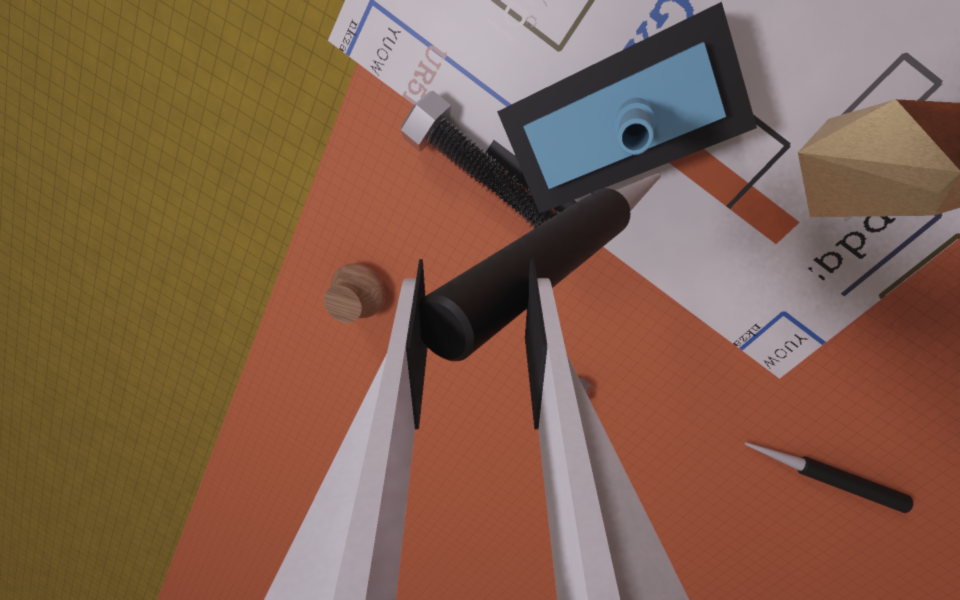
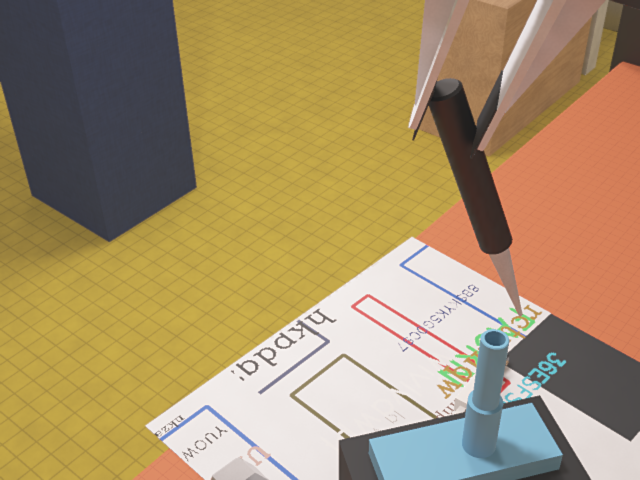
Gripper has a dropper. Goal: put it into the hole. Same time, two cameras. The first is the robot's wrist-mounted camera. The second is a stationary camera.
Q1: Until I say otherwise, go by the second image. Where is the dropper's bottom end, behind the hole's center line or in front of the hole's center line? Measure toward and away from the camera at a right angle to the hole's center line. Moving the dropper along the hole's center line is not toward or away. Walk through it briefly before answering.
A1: Leading end at (520, 314), hole at (495, 338)
Gap along the axis ≈ 23.8 mm
Pushed straight in, it lands at (513, 355)
Its miss has a component of 12.9 px toward the viewer
Scale that way ≈ 1.63 px/mm
Offset = 12.9 / 1.63 = 7.9 mm
Final answer: In front

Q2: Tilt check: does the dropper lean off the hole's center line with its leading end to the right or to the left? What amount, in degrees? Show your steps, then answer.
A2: Leading end at (520, 314)
50 mm back along its center line: (490, 225)
If it were straight, that would be at (537, 217)
The difference has a component of 45.8 px to the left
At about 2.72 px/mm, that's 45.8 / 2.72 = 16.8 mm
Its back end leans asin(16.8 / 50) = 20° that way, so its leading end points to the right
Final answer: Right, 20°

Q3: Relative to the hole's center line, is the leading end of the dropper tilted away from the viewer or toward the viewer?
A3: Away
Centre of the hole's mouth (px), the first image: (635, 136)
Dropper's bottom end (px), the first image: (658, 176)
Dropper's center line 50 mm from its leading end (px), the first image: (592, 222)
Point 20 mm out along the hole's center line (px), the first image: (635, 145)
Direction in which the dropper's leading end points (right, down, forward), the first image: [0.57, -0.41, 0.71]
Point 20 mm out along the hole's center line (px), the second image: (500, 305)
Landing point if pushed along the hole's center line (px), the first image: (655, 162)

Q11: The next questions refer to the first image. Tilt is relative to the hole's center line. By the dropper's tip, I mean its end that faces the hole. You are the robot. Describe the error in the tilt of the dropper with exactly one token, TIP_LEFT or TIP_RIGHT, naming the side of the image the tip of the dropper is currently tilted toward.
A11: TIP_RIGHT

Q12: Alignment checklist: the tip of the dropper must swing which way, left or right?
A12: left
